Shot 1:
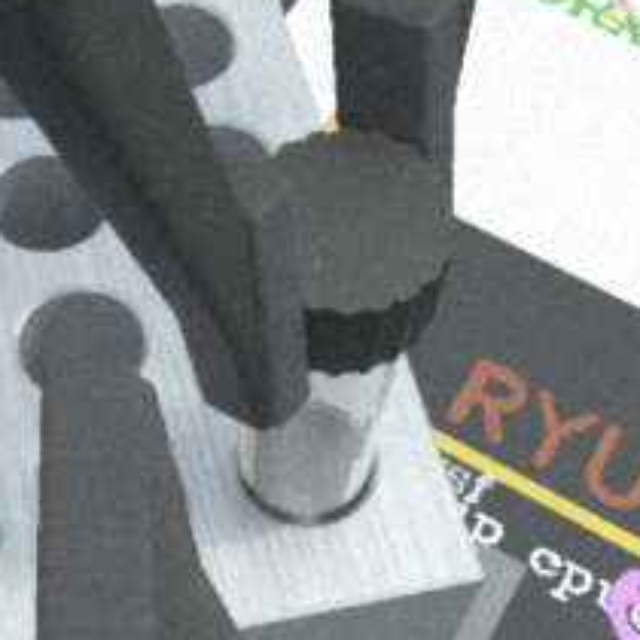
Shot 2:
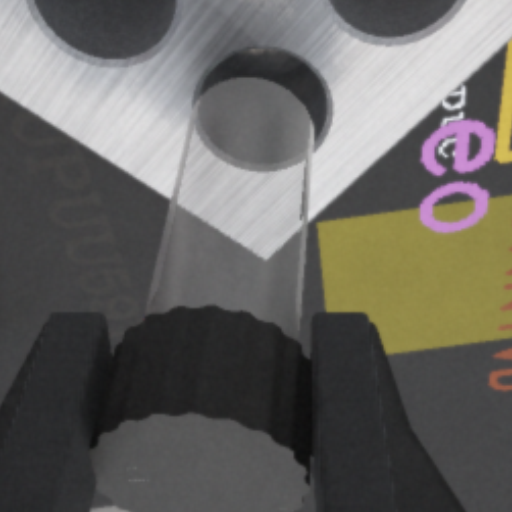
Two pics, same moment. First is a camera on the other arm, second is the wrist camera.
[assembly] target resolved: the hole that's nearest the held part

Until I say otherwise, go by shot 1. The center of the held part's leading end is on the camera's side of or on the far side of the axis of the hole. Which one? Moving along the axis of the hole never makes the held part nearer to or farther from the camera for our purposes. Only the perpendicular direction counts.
camera's side

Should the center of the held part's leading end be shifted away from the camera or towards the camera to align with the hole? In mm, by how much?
1.6 mm away

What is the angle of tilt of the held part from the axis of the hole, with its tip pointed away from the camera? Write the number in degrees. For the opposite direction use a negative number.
4

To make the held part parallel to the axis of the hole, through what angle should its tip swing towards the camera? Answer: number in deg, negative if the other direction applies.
4

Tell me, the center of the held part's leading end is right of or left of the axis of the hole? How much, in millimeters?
0.5 mm left
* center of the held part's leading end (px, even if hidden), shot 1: [303, 456]
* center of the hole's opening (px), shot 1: [305, 462]
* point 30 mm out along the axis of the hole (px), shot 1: [327, 358]
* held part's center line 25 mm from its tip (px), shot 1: [317, 381]
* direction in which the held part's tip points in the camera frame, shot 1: [0.07, 0.39, 0.92]
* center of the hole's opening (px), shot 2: [262, 113]
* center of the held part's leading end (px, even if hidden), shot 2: [251, 130]
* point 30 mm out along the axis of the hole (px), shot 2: [260, 235]
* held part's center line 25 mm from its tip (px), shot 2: [235, 237]
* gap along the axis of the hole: 4.5 mm
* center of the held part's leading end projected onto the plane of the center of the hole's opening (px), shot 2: [252, 114]
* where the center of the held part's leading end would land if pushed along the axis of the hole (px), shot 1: [301, 470]
